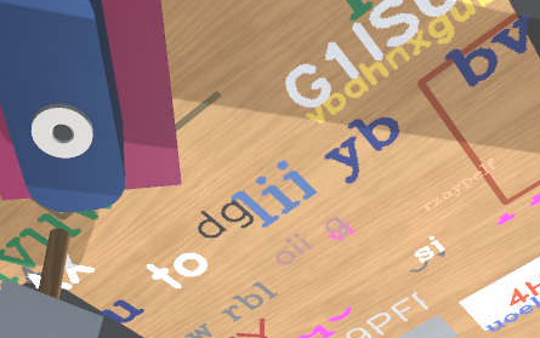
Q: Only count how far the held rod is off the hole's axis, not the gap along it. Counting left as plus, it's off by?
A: -1 mm
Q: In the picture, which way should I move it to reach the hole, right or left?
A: left
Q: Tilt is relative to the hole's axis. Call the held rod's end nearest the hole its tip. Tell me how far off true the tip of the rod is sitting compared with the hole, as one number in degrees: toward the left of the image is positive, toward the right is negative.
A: -6°
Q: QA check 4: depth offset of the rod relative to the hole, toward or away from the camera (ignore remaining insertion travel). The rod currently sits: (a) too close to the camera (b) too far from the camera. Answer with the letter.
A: a
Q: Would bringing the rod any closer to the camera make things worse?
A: Yes
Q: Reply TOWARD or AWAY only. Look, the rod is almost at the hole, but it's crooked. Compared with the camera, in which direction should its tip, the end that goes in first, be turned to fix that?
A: AWAY
